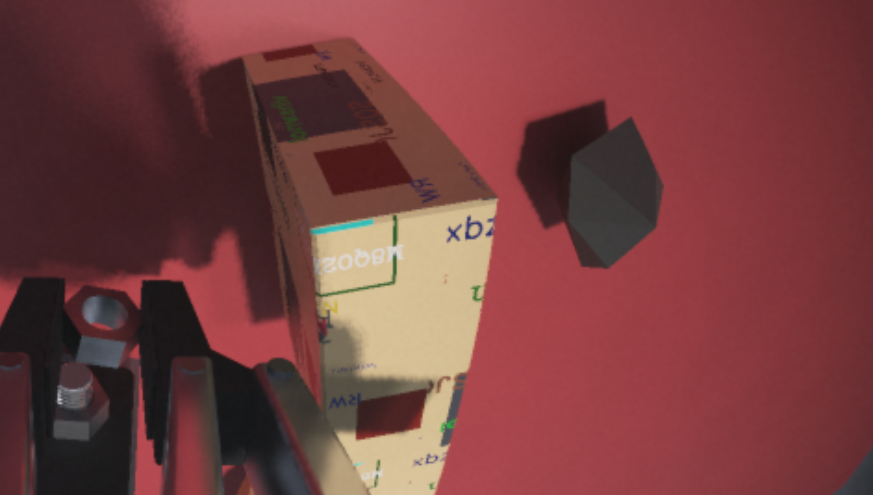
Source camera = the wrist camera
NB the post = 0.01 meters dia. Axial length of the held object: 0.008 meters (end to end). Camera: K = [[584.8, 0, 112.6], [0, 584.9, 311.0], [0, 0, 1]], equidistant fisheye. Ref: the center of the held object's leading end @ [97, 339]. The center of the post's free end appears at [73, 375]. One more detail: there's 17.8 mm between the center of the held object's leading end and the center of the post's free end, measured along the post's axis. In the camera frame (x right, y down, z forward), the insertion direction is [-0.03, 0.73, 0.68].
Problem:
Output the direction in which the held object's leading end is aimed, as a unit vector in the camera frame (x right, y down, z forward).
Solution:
[-0.21, 0.72, 0.67]
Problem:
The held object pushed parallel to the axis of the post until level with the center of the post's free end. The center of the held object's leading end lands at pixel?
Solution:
[96, 389]
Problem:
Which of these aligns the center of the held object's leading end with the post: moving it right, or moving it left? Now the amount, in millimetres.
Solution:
Left, 5.7 mm
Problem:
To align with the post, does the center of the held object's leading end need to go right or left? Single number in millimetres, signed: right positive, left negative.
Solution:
-5.7
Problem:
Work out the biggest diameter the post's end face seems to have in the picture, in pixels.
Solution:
38 px
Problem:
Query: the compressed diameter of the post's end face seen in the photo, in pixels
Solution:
28 px
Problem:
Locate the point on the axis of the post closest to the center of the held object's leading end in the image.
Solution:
[72, 324]
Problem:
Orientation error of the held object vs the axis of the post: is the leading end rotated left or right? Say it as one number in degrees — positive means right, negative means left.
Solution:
-10.1
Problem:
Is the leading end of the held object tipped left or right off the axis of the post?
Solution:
Left
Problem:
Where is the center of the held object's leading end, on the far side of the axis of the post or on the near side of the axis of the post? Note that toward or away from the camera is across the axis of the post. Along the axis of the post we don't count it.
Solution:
Near side
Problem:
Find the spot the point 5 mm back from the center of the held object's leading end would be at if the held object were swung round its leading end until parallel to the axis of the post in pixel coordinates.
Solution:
[97, 323]
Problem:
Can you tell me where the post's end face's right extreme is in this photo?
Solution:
[92, 375]
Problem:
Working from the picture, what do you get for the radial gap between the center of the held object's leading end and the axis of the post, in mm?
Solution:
7.4 mm
